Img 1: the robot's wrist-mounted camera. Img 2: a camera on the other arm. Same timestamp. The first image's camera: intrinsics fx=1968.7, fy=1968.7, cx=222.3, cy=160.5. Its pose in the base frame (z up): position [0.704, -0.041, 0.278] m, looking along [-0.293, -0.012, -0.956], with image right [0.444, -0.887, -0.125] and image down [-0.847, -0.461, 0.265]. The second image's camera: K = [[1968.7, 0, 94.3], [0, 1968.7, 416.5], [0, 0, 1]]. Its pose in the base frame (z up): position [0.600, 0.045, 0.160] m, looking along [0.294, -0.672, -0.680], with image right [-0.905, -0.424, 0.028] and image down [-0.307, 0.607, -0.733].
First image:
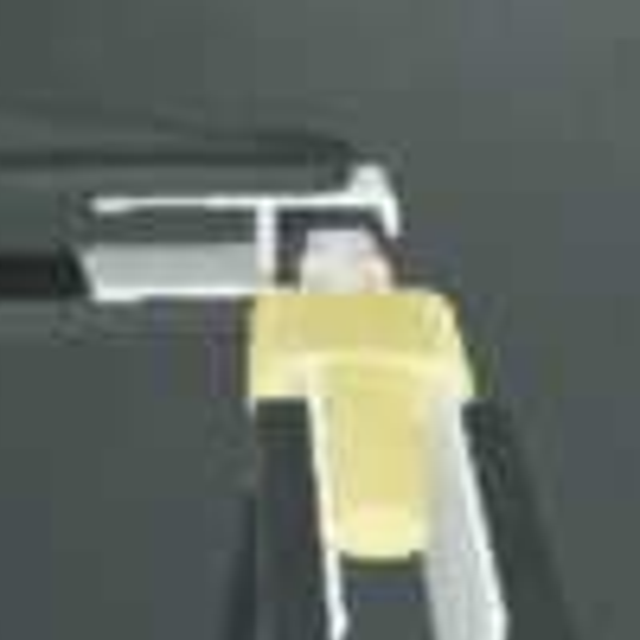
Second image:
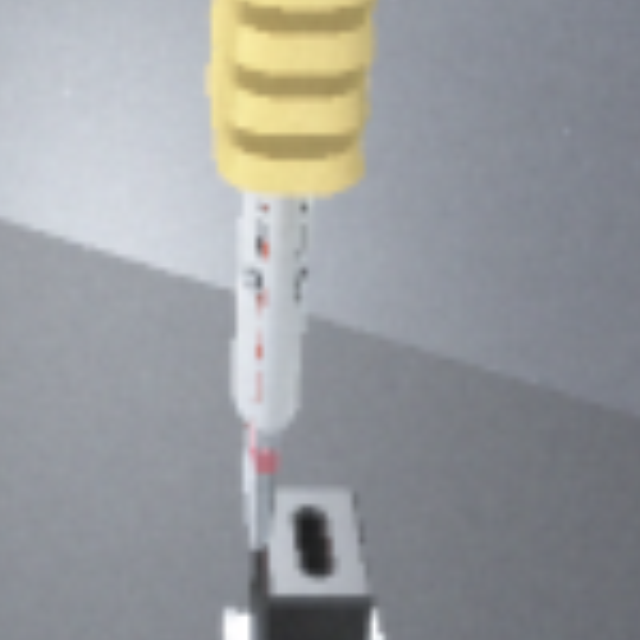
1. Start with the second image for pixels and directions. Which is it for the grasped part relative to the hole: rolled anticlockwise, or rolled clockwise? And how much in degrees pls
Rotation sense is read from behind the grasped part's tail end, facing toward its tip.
0 deg
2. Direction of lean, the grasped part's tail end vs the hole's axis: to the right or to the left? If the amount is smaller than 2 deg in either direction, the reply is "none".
none
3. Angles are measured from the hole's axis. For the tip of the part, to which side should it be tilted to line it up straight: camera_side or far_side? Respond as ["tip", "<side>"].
["tip", "camera_side"]
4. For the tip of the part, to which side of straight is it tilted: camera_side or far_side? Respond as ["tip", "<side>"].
["tip", "far_side"]
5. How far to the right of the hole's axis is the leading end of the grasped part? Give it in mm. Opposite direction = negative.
-4.6
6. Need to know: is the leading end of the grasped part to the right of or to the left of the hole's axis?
Left
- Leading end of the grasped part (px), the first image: (338, 234)
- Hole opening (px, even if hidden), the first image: (334, 267)
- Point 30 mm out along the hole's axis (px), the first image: (353, 349)
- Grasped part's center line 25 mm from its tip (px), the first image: (346, 297)
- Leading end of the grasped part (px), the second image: (255, 529)
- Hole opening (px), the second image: (313, 541)
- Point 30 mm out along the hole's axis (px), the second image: (339, 211)
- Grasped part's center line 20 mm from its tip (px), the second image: (269, 321)
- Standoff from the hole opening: 1.1 mm
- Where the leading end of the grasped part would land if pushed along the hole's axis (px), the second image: (255, 539)
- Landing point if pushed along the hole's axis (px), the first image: (337, 232)
